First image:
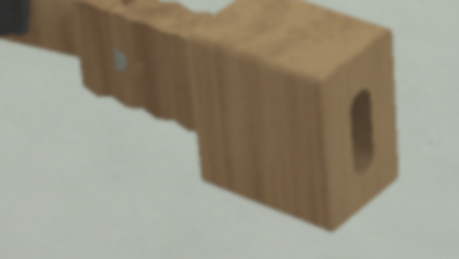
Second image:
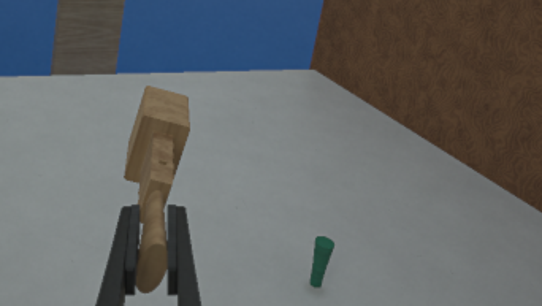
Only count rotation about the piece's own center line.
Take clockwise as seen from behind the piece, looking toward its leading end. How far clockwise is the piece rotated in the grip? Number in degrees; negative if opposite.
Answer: 16
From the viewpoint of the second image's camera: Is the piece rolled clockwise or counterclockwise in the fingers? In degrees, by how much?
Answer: 16 degrees clockwise
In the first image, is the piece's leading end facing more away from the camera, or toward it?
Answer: Toward
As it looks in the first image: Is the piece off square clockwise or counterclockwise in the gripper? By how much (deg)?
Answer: 16 degrees counterclockwise
